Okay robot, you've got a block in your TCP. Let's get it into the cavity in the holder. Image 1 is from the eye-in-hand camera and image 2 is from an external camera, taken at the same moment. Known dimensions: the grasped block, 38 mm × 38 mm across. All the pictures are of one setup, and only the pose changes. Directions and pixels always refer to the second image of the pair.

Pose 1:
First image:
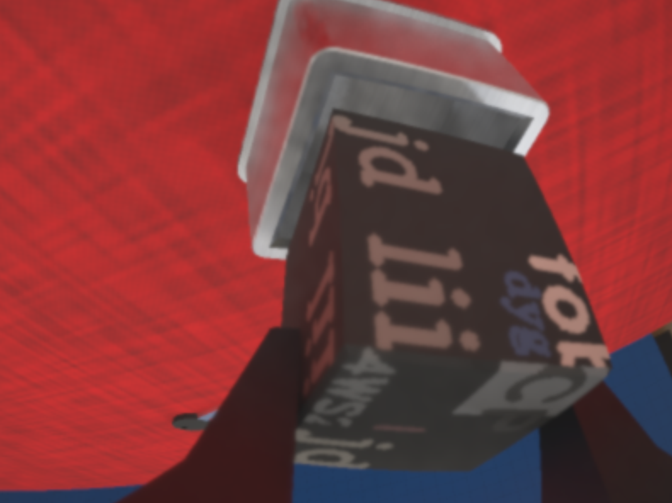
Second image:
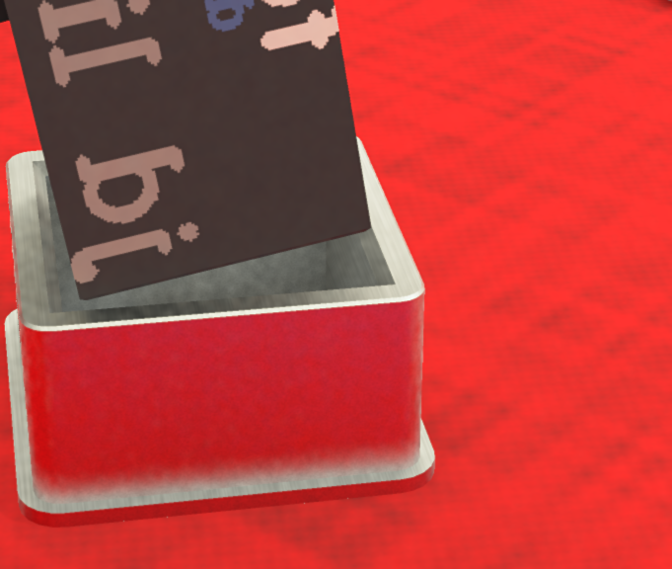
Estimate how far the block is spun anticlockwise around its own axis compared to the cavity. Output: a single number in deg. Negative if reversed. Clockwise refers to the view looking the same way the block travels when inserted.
3
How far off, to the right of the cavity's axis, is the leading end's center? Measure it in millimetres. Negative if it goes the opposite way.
-0.1
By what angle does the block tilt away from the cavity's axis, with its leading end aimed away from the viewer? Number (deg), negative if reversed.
1
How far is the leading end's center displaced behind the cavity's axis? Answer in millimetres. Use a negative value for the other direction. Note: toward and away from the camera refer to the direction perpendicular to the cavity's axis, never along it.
-2.4
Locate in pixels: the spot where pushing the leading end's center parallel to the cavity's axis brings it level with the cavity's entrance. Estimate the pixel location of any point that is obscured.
(204, 227)

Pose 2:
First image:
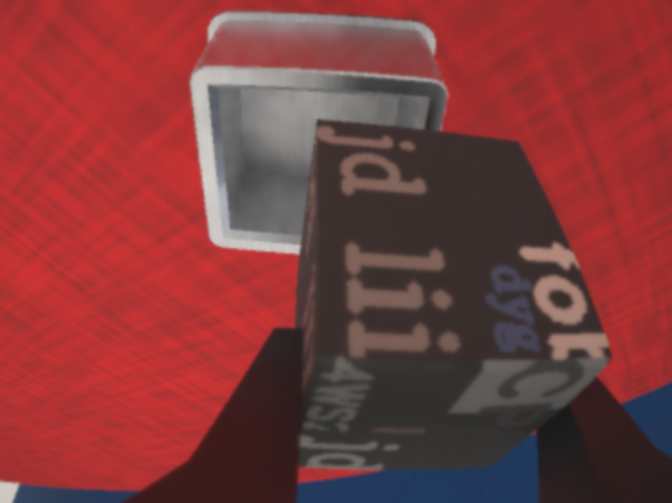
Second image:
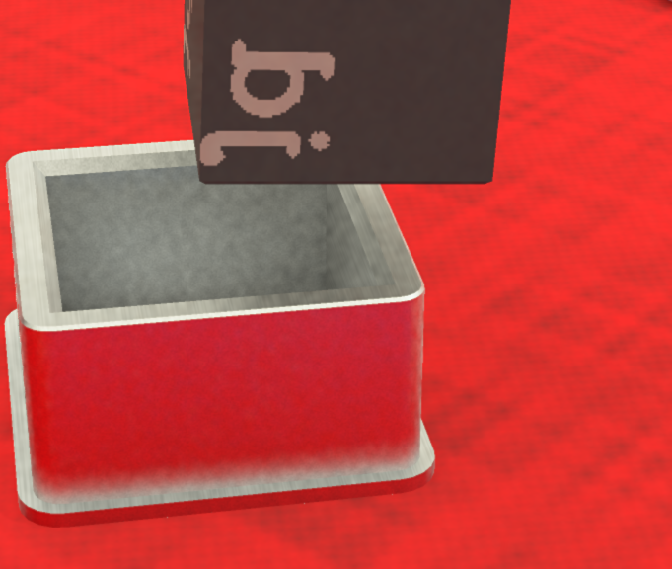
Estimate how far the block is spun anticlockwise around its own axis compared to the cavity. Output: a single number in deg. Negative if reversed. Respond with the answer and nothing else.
-3
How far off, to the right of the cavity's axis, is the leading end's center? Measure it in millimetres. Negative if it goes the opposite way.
17.3
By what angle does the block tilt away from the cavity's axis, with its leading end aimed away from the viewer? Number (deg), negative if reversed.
0
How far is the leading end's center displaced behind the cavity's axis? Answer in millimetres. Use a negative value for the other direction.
5.7
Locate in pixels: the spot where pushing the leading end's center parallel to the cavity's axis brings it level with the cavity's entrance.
(329, 199)

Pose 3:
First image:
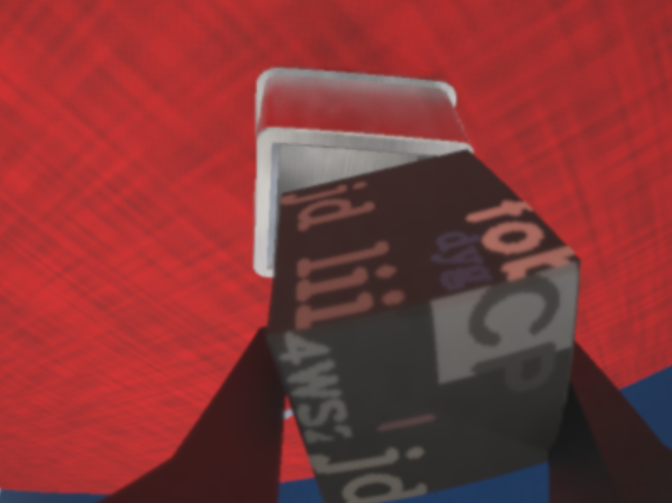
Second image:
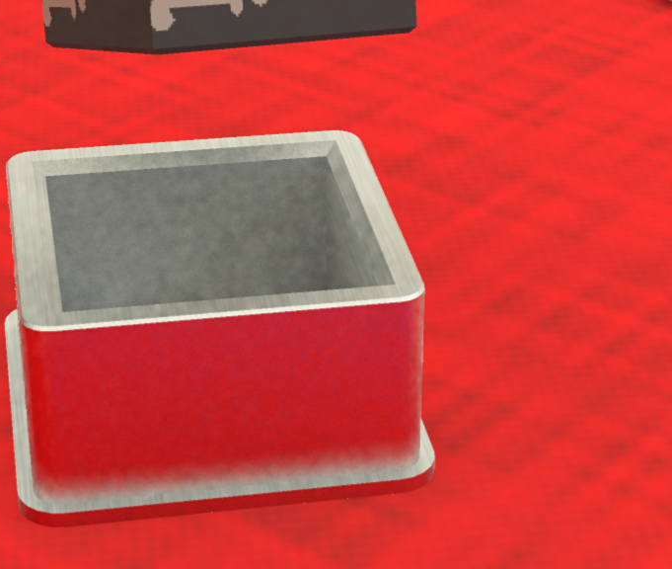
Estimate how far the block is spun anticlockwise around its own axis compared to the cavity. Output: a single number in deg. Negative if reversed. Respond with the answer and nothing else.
19
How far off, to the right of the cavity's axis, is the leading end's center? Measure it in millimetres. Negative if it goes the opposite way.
3.7
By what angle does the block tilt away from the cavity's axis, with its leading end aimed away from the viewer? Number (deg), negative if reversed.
-19
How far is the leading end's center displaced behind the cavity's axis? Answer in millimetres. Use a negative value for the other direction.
11.7
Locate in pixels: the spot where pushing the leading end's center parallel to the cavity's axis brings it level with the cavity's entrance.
(230, 181)
